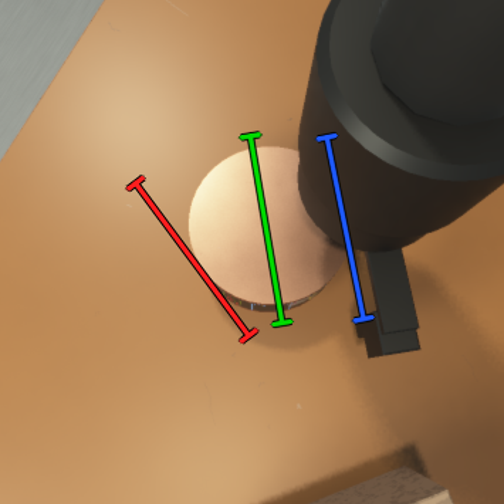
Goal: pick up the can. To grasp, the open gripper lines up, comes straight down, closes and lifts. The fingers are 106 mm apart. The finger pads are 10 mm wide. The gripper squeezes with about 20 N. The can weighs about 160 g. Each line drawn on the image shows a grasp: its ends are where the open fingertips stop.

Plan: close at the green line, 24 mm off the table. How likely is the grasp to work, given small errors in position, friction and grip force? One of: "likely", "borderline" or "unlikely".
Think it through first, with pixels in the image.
Open fingertips: (250, 136) and (282, 322)
Way in: clear.
The fingers overlap it by 11 mm from their tips.
Width at the pads: 84 mm
Once gripped, the pads press on it head-on.
Weight: about 160 g
Center of mass: (269, 232), 2 mm horizontally from the middle of where it's gripped
The pads can hold that.
Answer: likely
